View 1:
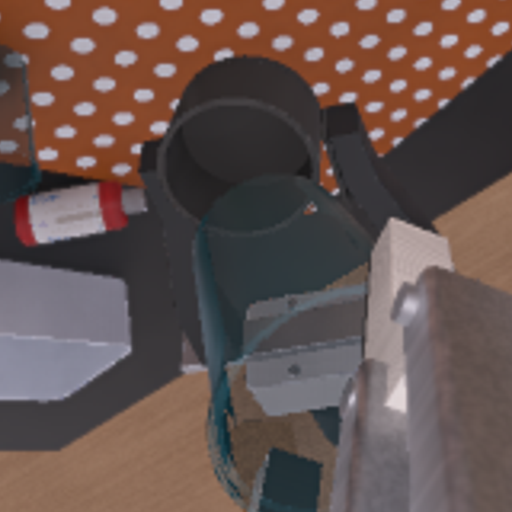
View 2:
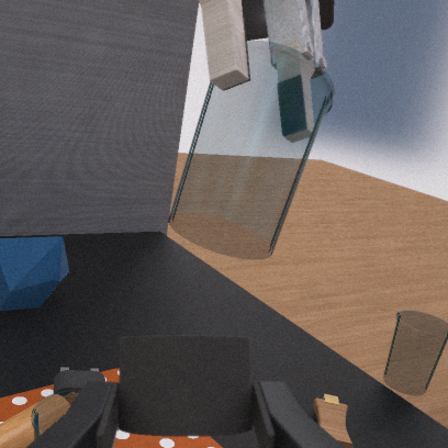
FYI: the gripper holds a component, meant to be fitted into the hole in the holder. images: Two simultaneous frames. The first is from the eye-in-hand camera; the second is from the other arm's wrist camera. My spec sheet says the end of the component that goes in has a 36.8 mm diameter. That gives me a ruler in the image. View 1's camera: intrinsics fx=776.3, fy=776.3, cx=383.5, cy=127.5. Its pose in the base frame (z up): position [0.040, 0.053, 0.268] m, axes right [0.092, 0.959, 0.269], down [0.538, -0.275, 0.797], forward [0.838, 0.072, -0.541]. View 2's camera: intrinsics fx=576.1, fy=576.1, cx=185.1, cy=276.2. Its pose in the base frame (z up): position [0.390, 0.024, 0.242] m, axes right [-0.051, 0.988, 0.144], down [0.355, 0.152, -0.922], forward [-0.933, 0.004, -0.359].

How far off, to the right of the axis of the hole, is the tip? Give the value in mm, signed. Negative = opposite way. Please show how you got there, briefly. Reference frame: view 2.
Tip at x=219, y=237, hole at x=185, y=338
Gap along the axis ≈ 33.6 mm
Pushed straight in, it lands at x=220, y=337
Its miss has a component of 35.3 px to the right
Scale that way ≈ 3.02 px/mm
Offset = 35.3 / 3.02 = 11.7 mm
So: 11.7
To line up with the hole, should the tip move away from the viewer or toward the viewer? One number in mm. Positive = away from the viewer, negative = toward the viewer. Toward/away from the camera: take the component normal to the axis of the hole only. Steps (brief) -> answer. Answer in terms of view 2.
View 2: tip at x=219, y=237, hole at x=185, y=338
View 1: tip at x=273, y=247, hole at x=239, y=171
Let g be the gap along the axis, d the offset away from view 2's camera, and s the offset to the right in view 2
s ≈ 11.7 mm
In view 2 it looks 33.7 mm out along the axis: 1.0 g - 0.04 d = 33.7
In view 1 it looks 15.5 mm out along the axis: 0.52 g - 0.77 d - 0.37 s = 15.5
Solving: g = 33.6 mm, d = -3.1 mm
So: 3.1
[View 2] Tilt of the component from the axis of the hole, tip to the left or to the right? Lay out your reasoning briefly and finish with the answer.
Tip at x=219, y=237
50 mm back along its center line: x=262, y=110
If it were straight, that would be at x=218, y=97
The difference has a component of 44.7 px to the right
At about 2.83 px/mm, that's 44.7 / 2.83 = 15.8 mm
Its rear end leans asin(15.8 / 50) = 18° that way, so its tip points to the left
So: left
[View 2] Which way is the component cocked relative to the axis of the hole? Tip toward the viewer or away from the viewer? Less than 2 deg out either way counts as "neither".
toward
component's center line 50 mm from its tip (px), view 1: x=333, y=372
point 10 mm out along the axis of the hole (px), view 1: x=234, y=190
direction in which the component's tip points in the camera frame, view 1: [-0.34, -0.30, 0.89]
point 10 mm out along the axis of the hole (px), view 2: x=185, y=308
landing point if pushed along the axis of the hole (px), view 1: x=284, y=173
